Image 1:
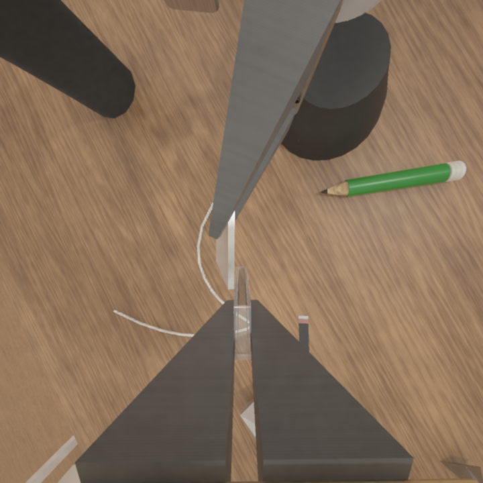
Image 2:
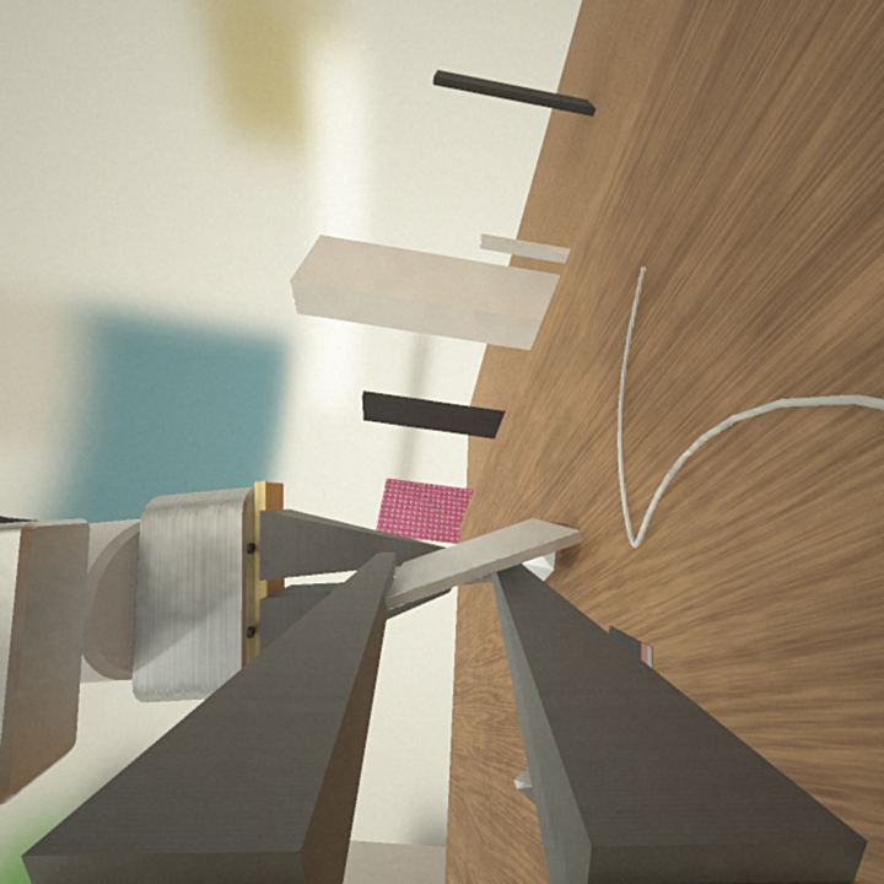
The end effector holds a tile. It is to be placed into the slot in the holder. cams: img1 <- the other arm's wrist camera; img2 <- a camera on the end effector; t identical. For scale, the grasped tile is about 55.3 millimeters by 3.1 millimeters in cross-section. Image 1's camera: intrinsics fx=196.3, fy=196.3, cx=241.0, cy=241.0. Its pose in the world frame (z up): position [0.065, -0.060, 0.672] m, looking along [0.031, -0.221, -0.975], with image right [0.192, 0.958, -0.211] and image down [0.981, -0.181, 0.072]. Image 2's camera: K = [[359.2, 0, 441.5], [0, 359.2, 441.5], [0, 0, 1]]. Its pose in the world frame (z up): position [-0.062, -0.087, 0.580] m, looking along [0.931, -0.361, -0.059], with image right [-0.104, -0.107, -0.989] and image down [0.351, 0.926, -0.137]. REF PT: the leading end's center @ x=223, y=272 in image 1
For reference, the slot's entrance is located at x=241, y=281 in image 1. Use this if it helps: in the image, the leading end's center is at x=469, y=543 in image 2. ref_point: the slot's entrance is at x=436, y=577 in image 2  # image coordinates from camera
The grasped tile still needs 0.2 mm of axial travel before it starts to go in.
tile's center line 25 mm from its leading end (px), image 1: x=223, y=233
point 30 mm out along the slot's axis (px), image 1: x=241, y=227
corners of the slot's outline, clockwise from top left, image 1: x=238, y=266, x=244, y=266, x=247, y=305, x=237, y=305
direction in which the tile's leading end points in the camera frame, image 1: [-0.01, 0.99, 0.15]
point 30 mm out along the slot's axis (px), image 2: x=433, y=597
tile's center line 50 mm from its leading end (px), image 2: x=484, y=569
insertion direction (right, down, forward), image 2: [0.01, 0.17, 0.99]
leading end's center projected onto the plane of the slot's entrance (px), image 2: x=469, y=543
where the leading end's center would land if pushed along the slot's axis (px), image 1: x=223, y=272
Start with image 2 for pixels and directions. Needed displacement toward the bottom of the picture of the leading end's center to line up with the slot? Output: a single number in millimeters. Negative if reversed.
13.1
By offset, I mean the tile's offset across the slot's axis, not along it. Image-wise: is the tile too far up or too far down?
Too far up
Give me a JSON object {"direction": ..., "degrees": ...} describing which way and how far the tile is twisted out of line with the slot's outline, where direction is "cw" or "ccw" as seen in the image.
{"direction": "ccw", "degrees": 13}
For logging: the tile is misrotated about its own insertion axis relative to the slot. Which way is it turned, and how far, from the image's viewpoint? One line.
counterclockwise 13 degrees
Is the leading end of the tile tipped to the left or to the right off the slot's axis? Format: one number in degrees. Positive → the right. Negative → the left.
-1
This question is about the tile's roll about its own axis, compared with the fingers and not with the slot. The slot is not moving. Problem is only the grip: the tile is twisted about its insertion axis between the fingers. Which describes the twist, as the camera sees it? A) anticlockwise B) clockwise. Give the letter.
A
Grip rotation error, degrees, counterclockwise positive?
+18°
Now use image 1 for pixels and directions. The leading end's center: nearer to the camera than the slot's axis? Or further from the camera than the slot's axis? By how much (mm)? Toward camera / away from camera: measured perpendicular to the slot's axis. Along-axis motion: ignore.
further, 15.4 mm
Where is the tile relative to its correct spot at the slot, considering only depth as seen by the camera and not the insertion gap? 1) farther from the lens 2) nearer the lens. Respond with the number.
1
